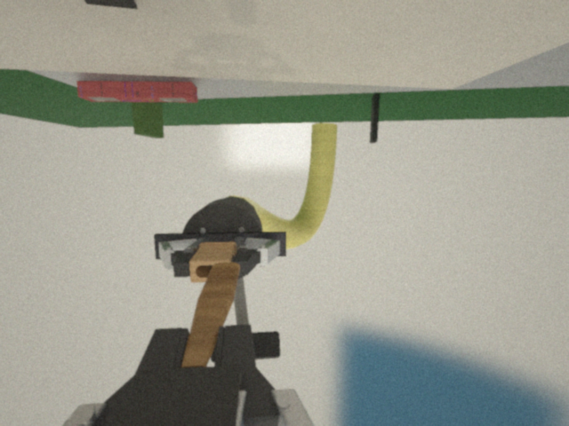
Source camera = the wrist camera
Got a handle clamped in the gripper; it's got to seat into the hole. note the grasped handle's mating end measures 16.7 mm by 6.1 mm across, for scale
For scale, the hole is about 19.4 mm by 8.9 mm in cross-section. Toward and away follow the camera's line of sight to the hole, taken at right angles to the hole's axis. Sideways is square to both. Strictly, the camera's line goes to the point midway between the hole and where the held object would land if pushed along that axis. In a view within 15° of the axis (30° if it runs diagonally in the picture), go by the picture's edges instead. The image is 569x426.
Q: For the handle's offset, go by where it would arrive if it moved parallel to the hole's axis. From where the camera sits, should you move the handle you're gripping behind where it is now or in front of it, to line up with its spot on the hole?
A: Behind

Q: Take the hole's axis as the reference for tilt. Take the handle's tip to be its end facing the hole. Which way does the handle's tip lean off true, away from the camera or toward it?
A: Toward

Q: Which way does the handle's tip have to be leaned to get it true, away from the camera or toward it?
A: Away

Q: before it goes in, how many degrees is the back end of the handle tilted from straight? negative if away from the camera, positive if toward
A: -2.5°

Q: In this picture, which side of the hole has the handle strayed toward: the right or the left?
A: It has strayed toward the right.
